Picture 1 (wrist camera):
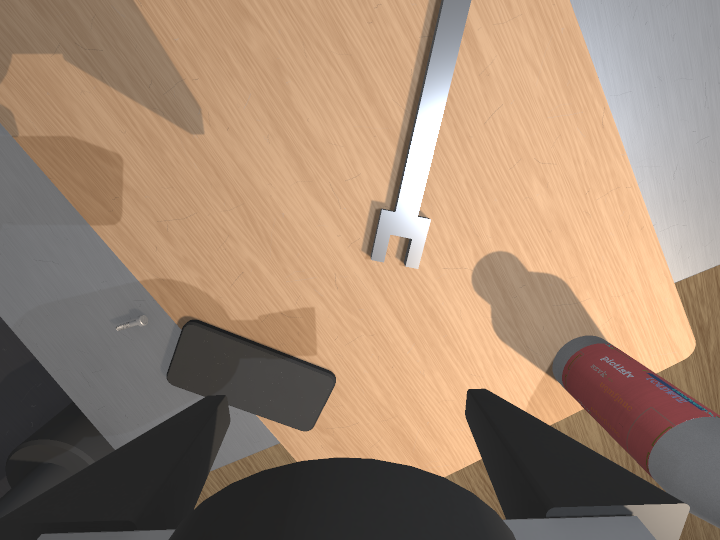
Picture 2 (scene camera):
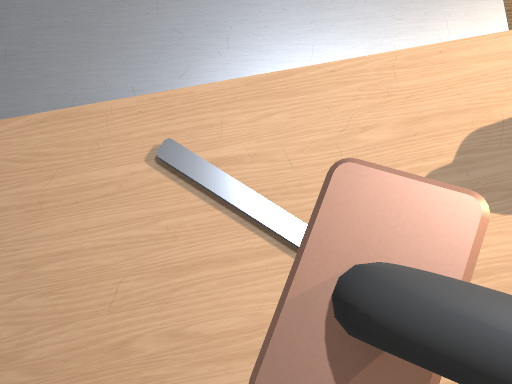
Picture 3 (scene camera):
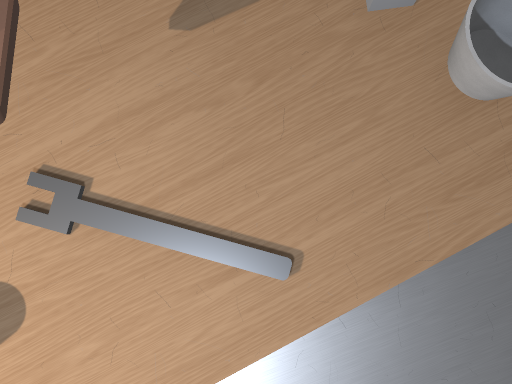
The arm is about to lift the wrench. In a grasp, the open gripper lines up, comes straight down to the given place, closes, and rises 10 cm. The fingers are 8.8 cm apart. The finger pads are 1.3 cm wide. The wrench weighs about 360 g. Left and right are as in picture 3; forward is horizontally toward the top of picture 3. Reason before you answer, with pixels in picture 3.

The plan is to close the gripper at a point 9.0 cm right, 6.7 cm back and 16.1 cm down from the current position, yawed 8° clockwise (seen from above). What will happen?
Open fingertips: (116, 290) and (140, 179)
Their height above the table: 0.4 cm
Way in: clear.
The fingers overlap it by 0.7 cm from their tips.
Width at the pads: 1.8 cm
Once gripped, the pads press on it head-on.
Weight: about 360 g
Center of mass: (144, 229), 1.2 cm horizontally from the middle of where it's gripped
The pads can hold that.
Answer: It's held firmly, and lifts cleanly.
